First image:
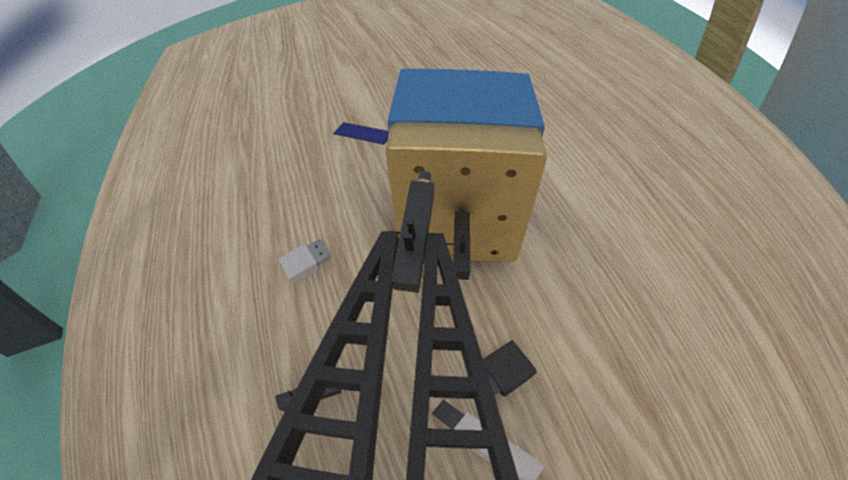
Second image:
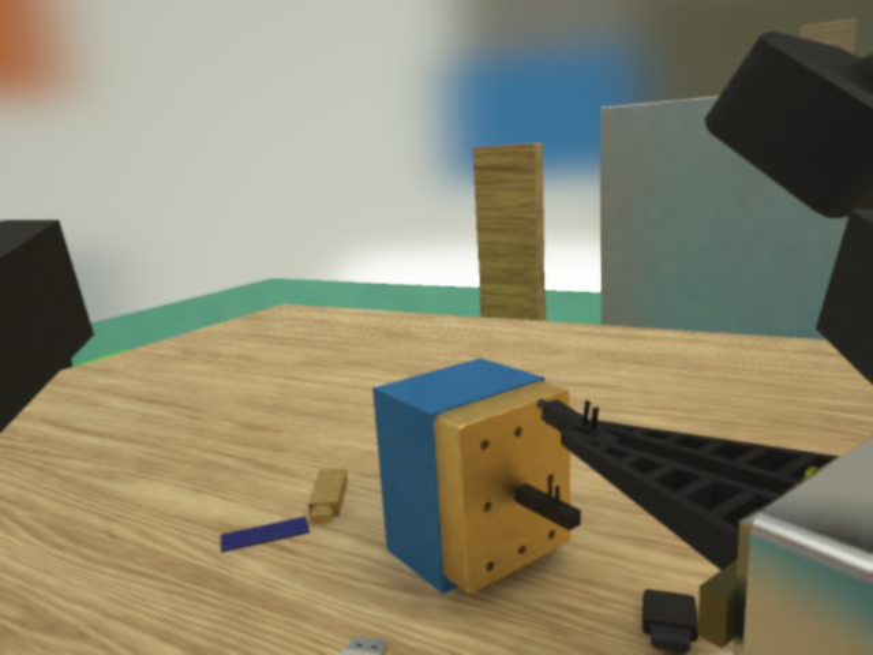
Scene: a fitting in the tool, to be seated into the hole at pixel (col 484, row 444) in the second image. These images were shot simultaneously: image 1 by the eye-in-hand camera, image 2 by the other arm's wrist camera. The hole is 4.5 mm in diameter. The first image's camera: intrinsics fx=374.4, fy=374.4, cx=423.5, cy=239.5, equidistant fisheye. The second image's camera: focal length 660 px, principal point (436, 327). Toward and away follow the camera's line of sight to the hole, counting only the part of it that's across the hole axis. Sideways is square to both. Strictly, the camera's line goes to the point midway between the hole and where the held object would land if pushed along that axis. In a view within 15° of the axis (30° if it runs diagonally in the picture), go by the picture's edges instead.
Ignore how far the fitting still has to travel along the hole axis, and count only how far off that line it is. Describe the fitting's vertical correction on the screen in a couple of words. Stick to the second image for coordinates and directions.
Move it down

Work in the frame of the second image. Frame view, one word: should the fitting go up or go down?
down

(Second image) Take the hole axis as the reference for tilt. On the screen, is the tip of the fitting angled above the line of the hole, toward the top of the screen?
Yes

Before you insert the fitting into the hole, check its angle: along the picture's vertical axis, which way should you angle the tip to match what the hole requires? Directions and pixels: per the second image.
Down

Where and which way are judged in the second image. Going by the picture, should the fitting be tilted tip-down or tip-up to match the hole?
tip-down
